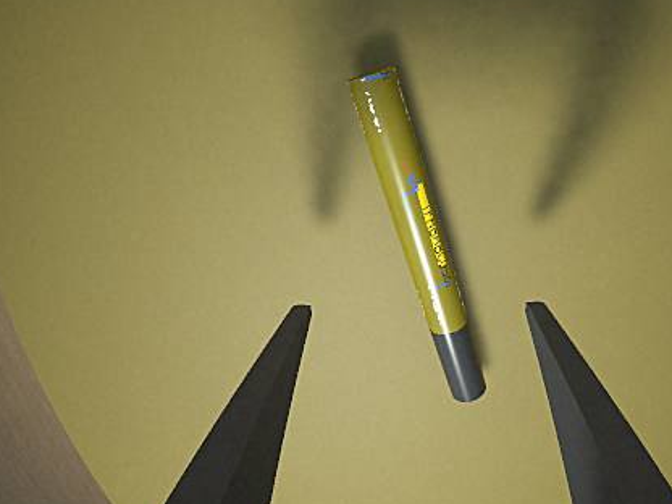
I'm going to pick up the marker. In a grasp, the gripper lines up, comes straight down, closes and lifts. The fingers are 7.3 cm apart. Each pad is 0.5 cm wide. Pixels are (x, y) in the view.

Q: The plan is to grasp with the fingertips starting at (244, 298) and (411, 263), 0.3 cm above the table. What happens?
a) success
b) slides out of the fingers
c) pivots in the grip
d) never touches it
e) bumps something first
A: e
